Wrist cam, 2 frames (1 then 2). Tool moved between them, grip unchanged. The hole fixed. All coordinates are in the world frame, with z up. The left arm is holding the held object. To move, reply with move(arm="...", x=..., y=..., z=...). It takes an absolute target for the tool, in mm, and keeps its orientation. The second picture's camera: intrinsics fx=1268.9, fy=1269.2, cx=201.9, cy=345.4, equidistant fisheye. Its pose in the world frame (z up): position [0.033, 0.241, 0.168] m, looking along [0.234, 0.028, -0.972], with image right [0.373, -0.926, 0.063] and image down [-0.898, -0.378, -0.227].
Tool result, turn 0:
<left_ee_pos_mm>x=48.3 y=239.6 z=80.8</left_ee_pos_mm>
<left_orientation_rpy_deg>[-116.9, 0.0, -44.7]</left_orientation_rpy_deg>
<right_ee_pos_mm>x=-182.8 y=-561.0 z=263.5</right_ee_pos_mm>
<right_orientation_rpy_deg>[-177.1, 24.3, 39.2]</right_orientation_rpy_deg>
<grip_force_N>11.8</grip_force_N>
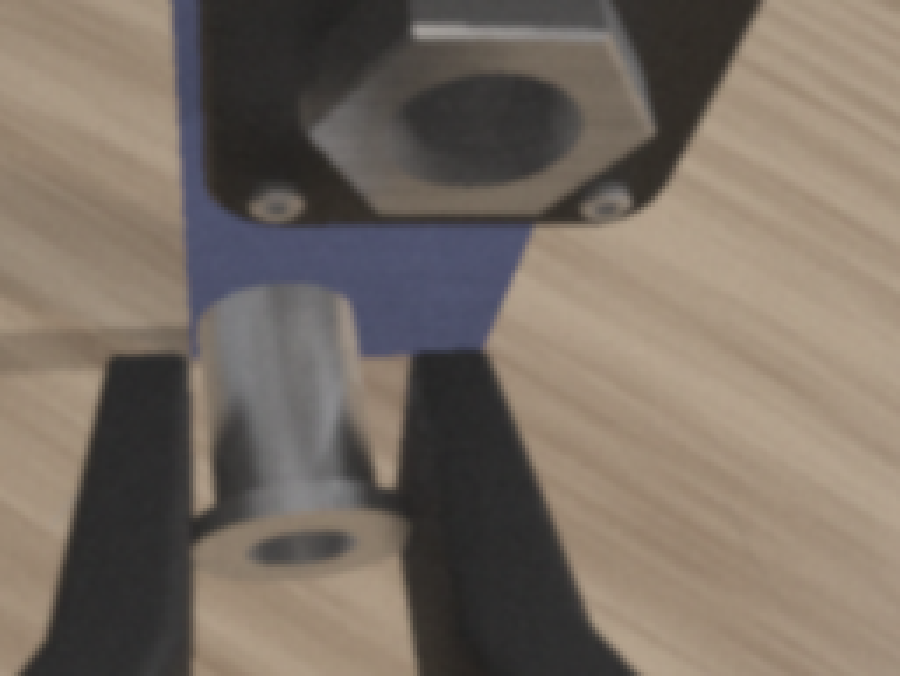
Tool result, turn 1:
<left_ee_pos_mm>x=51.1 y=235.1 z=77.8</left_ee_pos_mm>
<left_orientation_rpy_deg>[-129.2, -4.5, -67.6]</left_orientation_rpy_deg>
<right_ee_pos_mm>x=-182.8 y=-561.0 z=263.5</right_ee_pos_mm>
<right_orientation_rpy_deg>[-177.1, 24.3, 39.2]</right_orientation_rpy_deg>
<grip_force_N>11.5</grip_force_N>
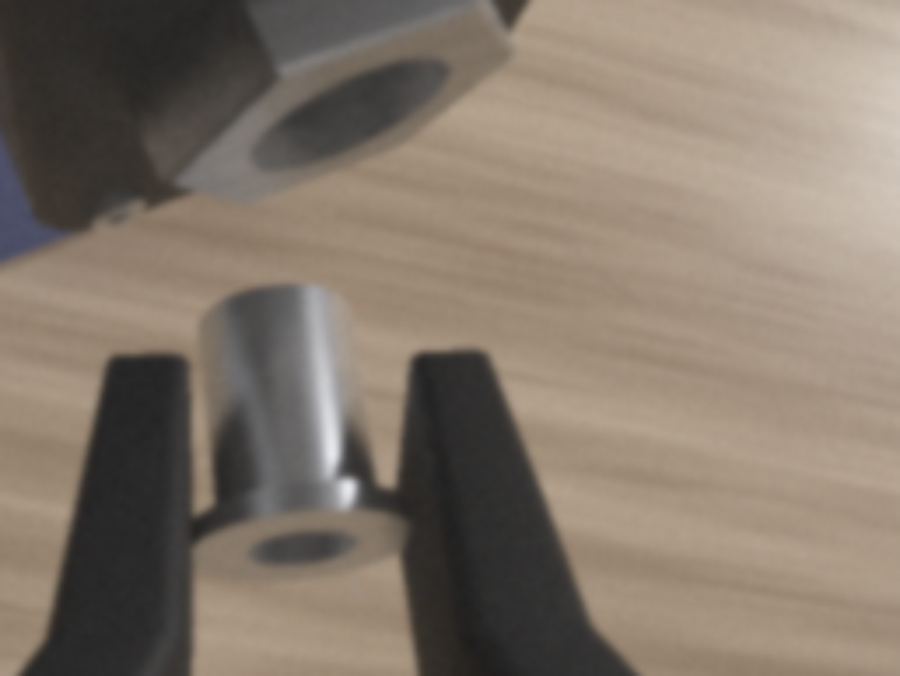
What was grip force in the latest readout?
11.5 N

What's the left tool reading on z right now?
77.8 mm

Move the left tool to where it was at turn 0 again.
move(arm="left", x=48.3, y=239.6, z=80.8)
